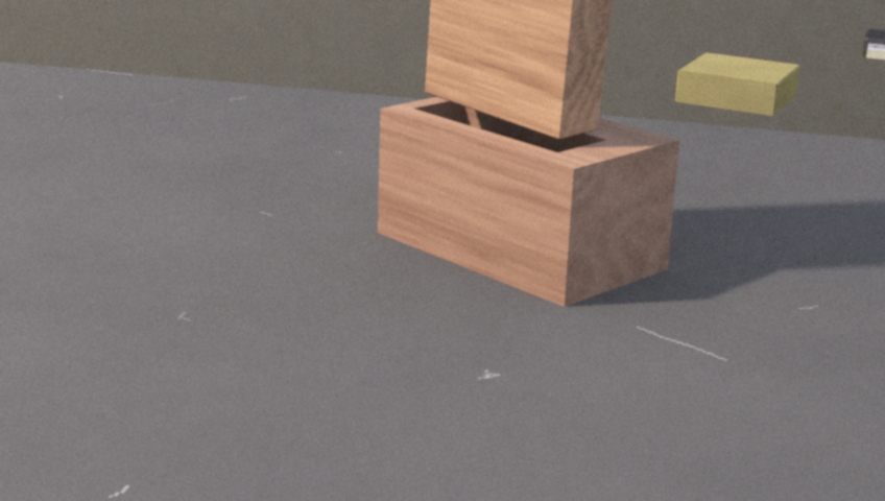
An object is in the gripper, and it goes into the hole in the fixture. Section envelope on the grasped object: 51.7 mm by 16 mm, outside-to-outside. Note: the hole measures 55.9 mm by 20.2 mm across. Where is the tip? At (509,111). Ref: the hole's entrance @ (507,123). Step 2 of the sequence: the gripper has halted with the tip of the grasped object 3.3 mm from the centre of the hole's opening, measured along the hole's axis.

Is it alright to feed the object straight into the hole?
Yes. It's lined up and straight, so push it straight in.
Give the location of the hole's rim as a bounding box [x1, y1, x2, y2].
[412, 98, 607, 152]
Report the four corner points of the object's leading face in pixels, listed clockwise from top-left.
(427,93), (464,85), (595,130), (558,139)
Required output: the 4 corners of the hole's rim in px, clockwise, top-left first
(412,108), (462,98), (607,139), (557,152)
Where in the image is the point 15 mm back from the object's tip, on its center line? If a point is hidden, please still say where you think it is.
(513,58)
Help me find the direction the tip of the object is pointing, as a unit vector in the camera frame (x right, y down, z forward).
[-0.07, 0.93, 0.37]
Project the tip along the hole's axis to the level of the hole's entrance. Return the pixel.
(508,122)
